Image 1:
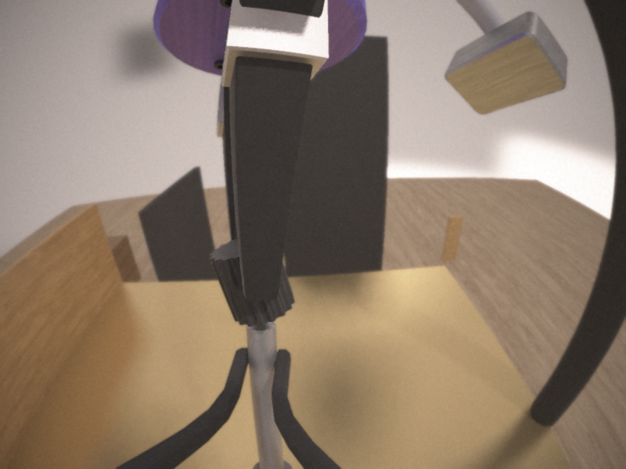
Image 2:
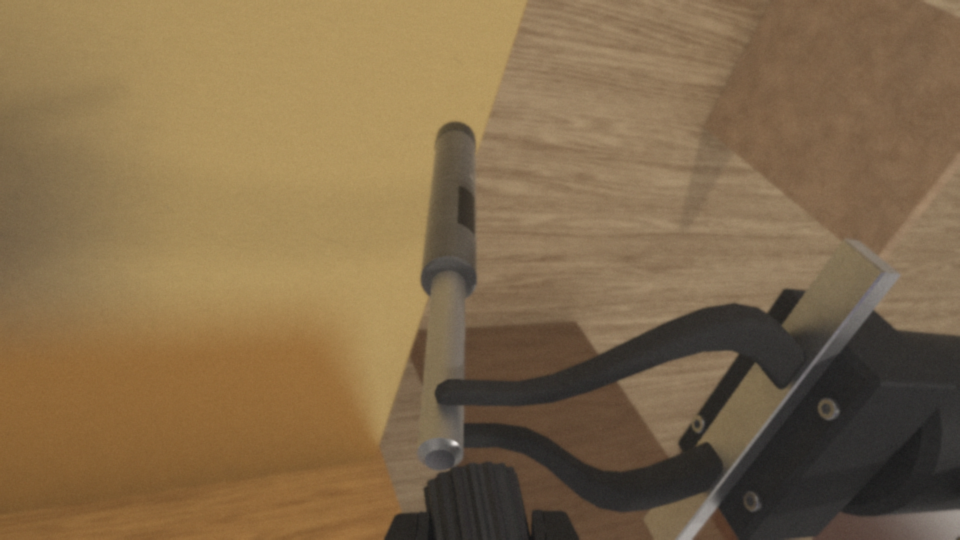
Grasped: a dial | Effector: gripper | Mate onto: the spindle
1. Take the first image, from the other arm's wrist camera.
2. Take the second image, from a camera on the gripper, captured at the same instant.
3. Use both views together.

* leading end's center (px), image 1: (263, 307)
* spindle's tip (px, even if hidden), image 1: (260, 320)
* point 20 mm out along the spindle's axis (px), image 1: (258, 252)
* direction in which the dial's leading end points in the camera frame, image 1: [0.24, 0.92, 0.31]
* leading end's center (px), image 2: (470, 482)
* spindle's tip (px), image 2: (439, 460)
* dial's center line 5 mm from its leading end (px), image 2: (475, 509)
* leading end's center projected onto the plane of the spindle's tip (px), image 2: (470, 459)
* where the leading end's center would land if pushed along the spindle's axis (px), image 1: (264, 326)

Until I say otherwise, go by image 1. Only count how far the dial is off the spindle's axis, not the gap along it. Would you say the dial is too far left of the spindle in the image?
No

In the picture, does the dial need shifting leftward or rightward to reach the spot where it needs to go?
It needs shifting leftward.

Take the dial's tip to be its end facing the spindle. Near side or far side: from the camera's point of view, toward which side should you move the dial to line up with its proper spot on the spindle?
Far side

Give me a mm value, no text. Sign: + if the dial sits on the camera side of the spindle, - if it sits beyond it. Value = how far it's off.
5.7

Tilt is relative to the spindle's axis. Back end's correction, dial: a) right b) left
a

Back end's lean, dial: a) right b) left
b

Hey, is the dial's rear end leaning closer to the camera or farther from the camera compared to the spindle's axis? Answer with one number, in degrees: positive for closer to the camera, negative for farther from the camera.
12.5

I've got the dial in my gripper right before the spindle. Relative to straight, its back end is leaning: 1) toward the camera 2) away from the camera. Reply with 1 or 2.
1
